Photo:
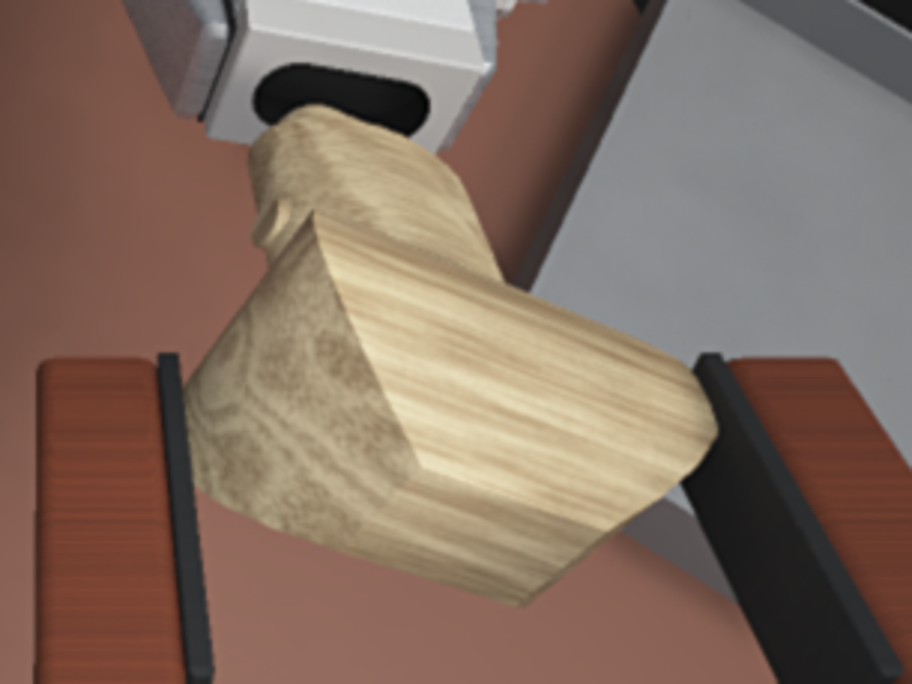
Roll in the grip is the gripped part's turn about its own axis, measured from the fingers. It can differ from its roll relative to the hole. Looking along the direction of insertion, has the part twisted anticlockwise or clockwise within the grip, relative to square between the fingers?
clockwise
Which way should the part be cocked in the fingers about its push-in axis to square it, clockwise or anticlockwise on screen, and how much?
anticlockwise, 25°
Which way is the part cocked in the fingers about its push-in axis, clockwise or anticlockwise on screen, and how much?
clockwise, 25°
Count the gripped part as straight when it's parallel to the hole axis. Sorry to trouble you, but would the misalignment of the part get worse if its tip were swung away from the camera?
Yes
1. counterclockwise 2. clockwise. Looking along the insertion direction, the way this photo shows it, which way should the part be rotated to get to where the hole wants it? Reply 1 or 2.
1
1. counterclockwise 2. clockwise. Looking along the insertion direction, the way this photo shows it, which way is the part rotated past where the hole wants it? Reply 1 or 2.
2
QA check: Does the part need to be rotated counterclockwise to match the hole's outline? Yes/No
Yes
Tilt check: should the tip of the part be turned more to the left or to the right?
right
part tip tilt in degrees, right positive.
-4
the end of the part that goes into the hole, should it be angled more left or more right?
right
